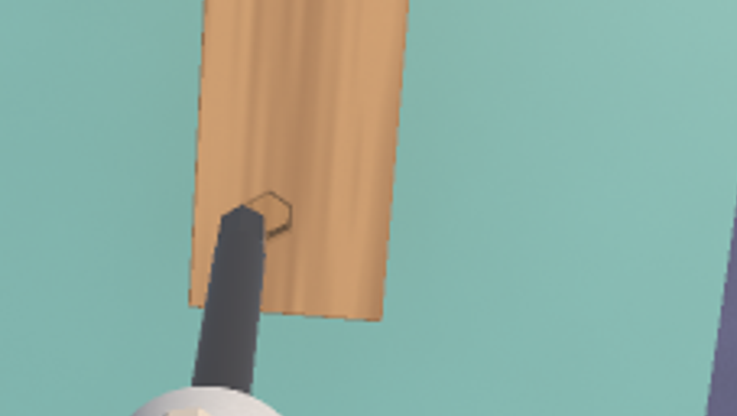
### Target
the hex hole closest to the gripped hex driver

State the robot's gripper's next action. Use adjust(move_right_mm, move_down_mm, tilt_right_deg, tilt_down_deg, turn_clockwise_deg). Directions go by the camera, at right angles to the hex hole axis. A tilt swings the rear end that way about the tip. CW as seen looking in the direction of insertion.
adjust(1.6, 5.2, 0, -9, 5)
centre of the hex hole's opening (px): (268, 217)
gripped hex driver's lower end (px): (243, 227)
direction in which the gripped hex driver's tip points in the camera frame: [0.00, -0.51, 0.86]
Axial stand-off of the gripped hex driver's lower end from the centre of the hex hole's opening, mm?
Hard to tell from nearly end-on: about 12 to 42 mm. A side view would help.
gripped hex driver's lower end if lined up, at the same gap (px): (257, 271)
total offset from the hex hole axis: 5 mm
